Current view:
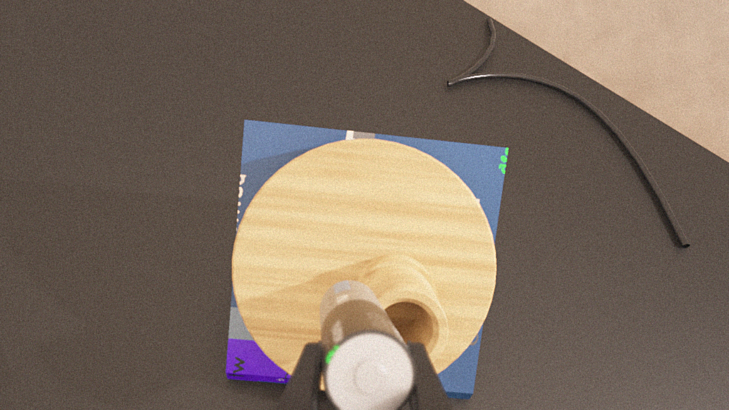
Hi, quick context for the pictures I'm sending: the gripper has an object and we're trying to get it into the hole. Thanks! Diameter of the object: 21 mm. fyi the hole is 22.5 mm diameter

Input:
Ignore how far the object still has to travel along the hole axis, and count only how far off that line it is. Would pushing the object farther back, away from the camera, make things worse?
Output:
No
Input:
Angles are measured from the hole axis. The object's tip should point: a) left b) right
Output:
b
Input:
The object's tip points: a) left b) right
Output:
a
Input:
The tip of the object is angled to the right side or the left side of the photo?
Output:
It is angled to the left side.
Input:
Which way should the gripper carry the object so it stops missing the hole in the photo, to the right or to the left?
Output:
It should carry it to the right.
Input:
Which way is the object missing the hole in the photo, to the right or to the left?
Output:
It's missing it to the left.
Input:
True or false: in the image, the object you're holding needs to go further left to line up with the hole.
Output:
False
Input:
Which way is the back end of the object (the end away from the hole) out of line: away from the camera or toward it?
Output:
Toward it
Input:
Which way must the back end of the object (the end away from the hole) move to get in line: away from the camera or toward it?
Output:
Away from the camera
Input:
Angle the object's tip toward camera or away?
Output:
toward
